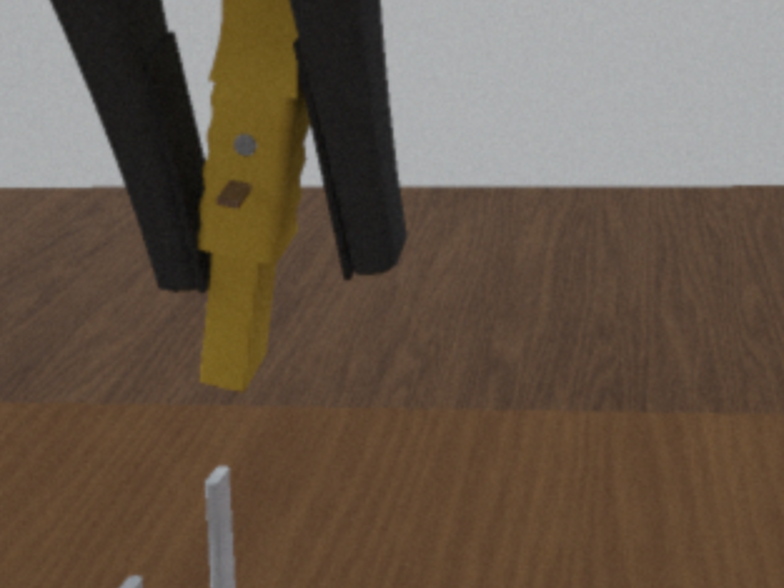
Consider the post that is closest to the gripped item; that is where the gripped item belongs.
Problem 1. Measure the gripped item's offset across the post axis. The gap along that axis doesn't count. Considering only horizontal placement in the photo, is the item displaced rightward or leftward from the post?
It's displaced rightward.

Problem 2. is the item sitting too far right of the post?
yes

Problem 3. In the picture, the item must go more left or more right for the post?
More left

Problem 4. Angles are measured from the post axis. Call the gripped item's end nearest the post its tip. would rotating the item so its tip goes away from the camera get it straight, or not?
no

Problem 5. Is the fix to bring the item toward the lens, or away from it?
Toward the lens, 8.9 mm.

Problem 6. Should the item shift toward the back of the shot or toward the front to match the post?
Toward the front

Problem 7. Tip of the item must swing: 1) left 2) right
2
